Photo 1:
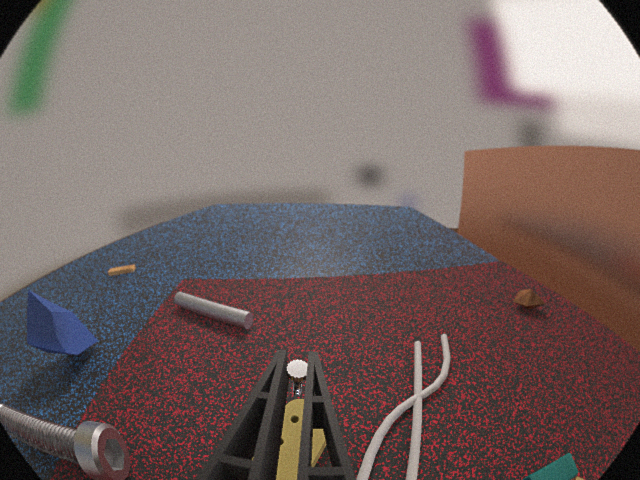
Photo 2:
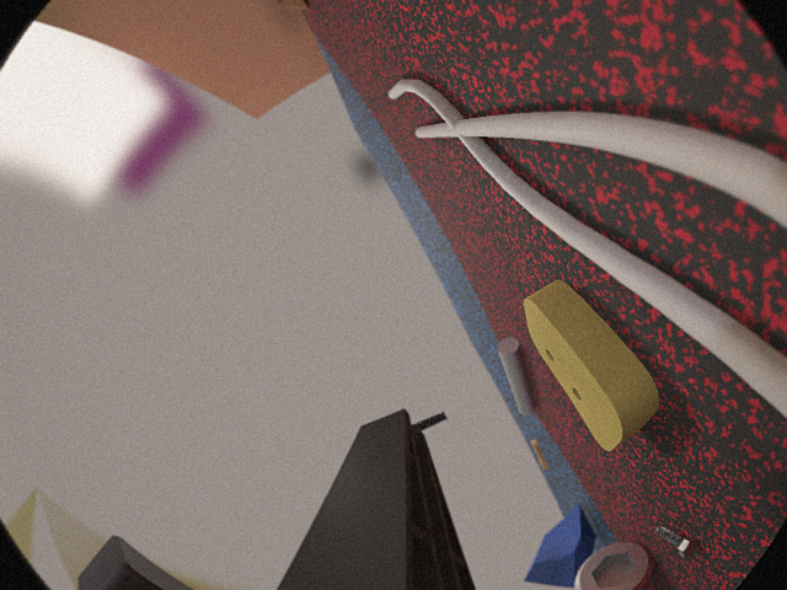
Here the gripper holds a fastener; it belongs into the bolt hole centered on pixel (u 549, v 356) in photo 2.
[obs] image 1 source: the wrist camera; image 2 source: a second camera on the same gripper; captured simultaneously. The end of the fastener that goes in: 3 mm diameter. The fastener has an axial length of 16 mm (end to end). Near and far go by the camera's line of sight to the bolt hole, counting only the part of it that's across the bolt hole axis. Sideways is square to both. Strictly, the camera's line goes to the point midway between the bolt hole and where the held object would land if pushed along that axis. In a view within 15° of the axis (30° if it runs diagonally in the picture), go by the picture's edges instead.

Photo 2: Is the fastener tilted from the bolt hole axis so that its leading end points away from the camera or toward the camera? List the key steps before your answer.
Leading end at [445, 415]
10 mm back along its center line: [411, 429]
If it were straight, that would be at [412, 429]
The difference has a component of 1.3 px toward the camera
At about 1.04 px/mm, that's 1.3 / 1.04 = 1.2 mm
Its rear end leans asin(1.2 / 10) = 7° that way, so its leading end points away from the camera
Answer: away

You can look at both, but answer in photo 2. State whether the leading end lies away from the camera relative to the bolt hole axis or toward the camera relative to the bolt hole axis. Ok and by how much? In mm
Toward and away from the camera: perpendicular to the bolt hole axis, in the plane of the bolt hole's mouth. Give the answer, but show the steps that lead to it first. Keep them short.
Photo 2: leading end at [445, 415], bolt hole at [549, 356]
Photo 1: leading end at [297, 392], bolt hole at [294, 419]
Let g be the gap along the axis, d the offset away from photo 2's camera, and s the offset downward in photo 2
s ≈ 0.9 mm
In photo 2 it looks 30.6 mm out along the axis: 0.97 g + 0.25 d = 30.6
In photo 1 it looks 10.0 mm out along the axis: 0.47 g + 0.78 d - 0.41 s = 10.0
Solving: g = 33.3 mm, d = -6.8 mm
Answer: toward, 6.8 mm

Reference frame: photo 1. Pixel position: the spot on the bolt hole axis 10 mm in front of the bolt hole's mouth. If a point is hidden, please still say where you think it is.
[292, 409]

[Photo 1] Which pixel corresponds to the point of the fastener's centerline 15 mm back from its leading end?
[298, 370]

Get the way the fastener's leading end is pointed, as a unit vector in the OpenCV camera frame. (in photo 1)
[-0.09, 0.92, 0.38]

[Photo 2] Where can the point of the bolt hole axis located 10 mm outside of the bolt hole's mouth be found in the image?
[520, 373]

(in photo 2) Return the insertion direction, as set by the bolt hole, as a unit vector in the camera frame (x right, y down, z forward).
[0.87, -0.47, -0.13]

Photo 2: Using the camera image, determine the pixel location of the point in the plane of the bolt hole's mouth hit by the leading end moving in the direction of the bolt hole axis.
[556, 355]

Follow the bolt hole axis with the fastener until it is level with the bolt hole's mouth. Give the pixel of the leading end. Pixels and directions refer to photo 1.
[301, 429]
